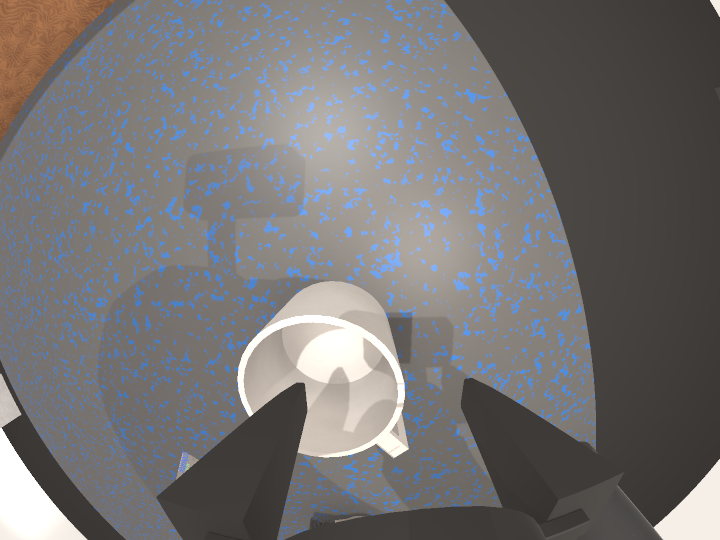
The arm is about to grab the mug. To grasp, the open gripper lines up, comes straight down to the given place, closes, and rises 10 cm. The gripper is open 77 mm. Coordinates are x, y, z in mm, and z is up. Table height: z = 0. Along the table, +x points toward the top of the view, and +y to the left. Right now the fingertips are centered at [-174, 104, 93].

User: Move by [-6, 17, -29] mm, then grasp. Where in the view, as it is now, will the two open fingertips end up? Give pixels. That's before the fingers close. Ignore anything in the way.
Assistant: [286, 377] and [418, 376]

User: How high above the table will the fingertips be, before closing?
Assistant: 64 mm

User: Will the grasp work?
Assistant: Yes
